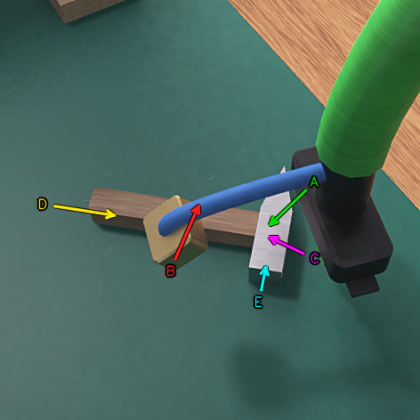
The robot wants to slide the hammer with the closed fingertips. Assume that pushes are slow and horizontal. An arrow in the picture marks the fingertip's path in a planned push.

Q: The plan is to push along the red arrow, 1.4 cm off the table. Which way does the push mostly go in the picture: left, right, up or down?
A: up

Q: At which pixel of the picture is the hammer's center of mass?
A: (264, 232)

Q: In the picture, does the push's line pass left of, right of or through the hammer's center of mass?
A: Left of it

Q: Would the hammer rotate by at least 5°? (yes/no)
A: yes
